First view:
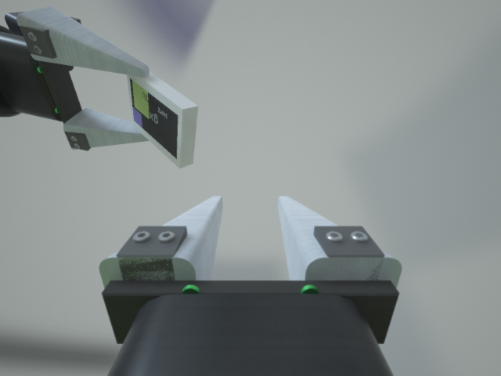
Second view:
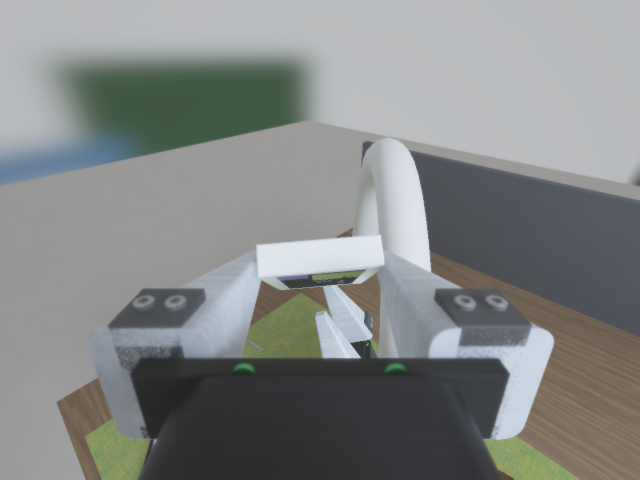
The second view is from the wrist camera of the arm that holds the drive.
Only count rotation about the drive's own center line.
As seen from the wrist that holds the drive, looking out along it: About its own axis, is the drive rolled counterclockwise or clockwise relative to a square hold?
Counterclockwise
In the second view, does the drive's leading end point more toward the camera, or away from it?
Away
